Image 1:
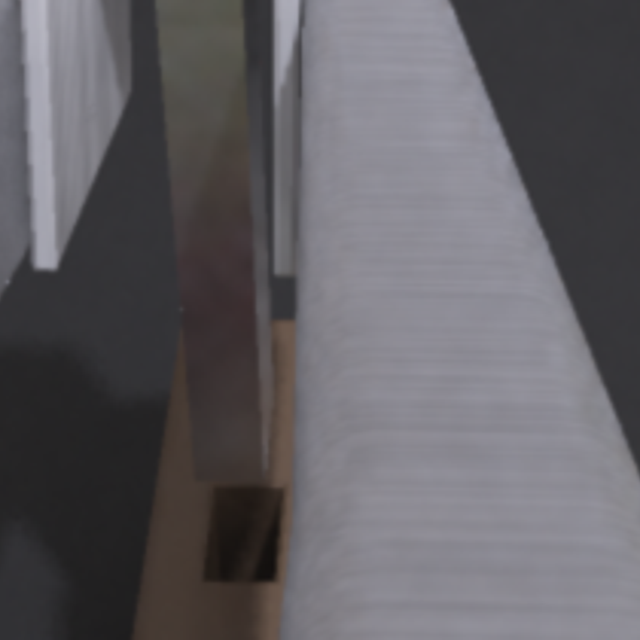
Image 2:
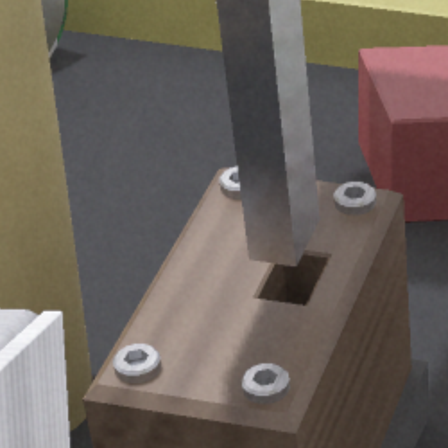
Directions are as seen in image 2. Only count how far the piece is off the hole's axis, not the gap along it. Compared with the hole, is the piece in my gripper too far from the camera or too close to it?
It's too close to the camera.
